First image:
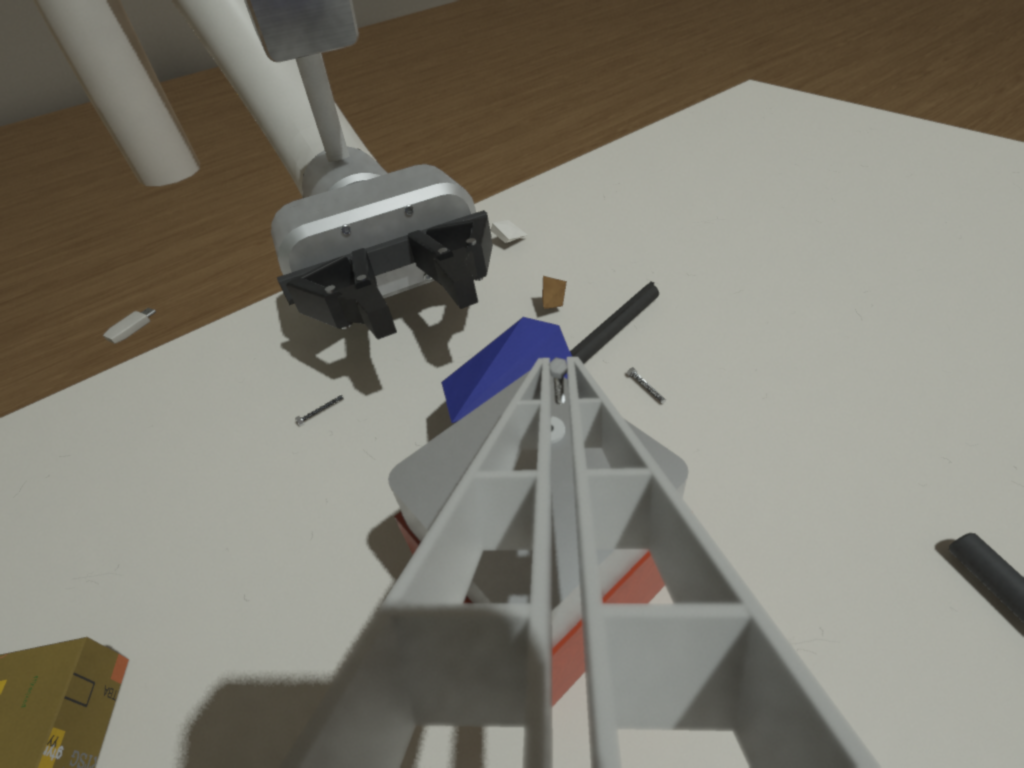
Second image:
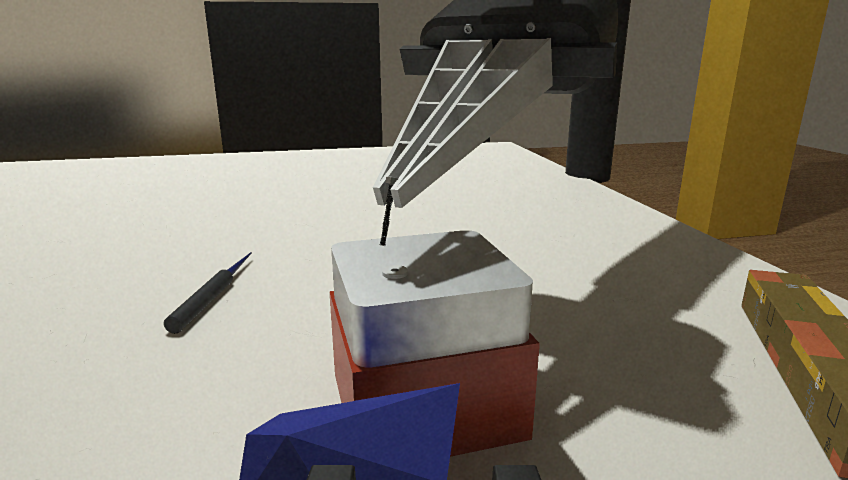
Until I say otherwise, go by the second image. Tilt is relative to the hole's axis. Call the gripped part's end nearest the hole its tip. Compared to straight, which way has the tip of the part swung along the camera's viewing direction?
Toward the camera
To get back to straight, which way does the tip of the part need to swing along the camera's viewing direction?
Away from the camera
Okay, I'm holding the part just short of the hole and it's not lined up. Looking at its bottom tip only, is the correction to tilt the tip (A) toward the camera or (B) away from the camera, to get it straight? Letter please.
B
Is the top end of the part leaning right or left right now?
Right
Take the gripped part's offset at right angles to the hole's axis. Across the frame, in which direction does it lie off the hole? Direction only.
left
